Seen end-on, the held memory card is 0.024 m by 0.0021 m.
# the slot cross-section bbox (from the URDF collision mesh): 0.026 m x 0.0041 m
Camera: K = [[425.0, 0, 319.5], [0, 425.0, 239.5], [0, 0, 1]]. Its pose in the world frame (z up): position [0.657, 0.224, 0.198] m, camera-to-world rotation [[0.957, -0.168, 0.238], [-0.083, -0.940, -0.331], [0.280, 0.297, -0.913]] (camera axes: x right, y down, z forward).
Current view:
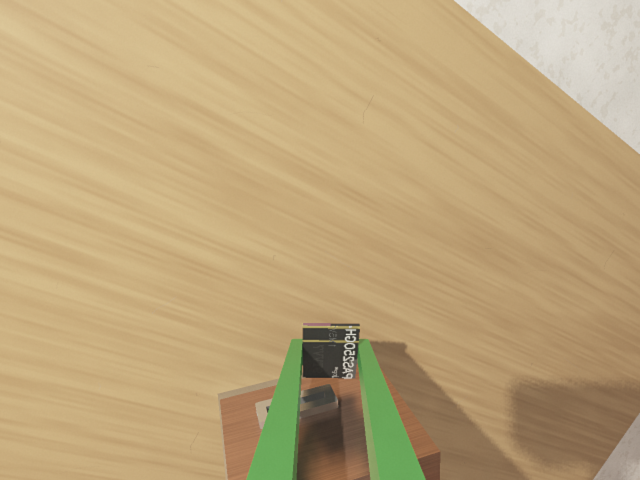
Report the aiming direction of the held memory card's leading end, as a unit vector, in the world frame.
[-0.04, -0.97, -0.24]
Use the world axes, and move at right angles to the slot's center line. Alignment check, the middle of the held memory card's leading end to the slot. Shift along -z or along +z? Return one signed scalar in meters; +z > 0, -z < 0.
0.0079
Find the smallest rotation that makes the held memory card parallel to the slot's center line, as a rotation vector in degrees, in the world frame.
[-14, 0, 2]
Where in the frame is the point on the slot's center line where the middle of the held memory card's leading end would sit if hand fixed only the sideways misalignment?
(295, 397)
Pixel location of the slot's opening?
(296, 401)
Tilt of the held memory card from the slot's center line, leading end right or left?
Left
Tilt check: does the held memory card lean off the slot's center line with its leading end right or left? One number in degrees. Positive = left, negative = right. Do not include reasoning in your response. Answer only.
5
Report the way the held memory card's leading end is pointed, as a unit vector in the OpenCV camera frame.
[-0.02, 0.85, 0.53]
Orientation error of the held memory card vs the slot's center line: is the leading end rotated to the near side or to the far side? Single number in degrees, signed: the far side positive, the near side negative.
13
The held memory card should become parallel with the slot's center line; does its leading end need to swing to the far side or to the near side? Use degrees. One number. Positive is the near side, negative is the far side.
13
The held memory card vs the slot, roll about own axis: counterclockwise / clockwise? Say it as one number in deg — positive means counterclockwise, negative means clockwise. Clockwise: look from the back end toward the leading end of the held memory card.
-17
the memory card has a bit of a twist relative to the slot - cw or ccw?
cw
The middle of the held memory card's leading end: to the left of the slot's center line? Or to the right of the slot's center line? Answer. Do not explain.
Right
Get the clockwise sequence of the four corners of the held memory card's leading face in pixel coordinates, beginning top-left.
(302, 374), (354, 375), (355, 378), (302, 378)
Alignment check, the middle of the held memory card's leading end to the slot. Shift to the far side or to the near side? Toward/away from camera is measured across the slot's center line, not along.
Near side
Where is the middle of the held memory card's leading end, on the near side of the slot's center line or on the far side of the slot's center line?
Far side
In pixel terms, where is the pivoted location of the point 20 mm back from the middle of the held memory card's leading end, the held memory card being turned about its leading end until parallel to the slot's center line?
(325, 338)
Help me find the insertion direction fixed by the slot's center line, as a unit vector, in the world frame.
[0.00, -1.00, 0.00]
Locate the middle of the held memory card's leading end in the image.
(328, 376)
